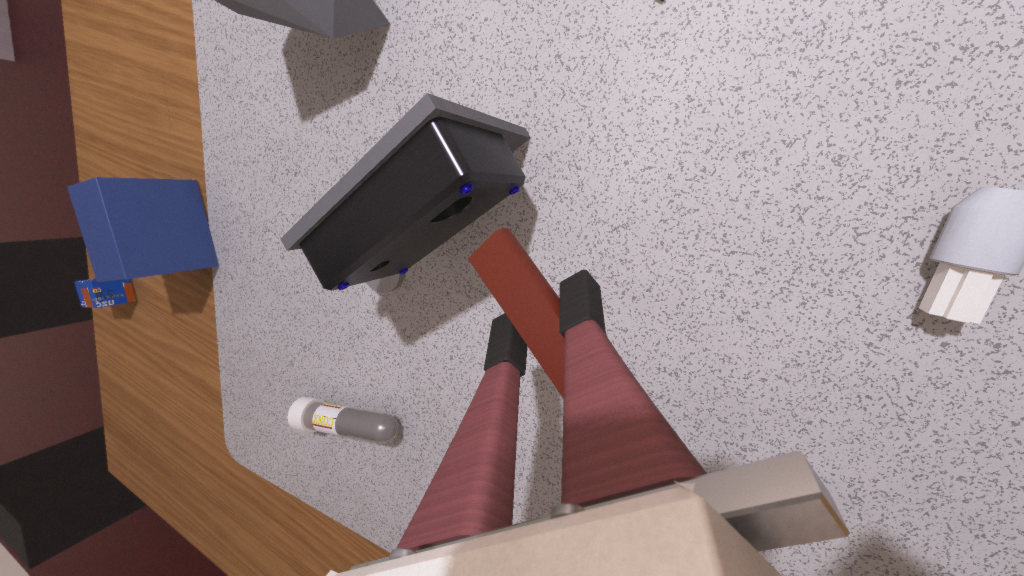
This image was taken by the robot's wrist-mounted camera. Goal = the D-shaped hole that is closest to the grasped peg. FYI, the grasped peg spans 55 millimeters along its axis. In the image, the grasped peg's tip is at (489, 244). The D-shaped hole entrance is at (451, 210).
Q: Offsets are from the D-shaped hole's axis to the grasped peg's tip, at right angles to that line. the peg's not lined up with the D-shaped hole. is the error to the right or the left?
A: to the right
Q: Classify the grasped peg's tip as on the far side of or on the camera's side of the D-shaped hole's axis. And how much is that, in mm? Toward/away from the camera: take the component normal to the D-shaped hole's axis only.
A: camera's side, 11.3 mm
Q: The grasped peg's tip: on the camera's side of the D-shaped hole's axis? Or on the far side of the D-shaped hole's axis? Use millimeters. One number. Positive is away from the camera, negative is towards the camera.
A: -11.3
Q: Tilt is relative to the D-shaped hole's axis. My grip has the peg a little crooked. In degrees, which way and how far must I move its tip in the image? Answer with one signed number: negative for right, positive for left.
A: -5°
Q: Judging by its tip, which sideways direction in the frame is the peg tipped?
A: Left
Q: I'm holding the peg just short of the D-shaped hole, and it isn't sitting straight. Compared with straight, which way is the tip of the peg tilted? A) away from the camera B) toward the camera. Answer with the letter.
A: A
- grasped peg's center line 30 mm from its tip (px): (547, 327)
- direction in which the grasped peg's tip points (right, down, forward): [-0.56, -0.80, 0.21]
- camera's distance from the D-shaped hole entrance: 14.1 cm
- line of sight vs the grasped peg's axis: 70 deg
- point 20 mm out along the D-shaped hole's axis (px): (481, 264)
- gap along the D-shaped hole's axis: 17.4 mm
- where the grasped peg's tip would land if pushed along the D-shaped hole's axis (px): (460, 194)
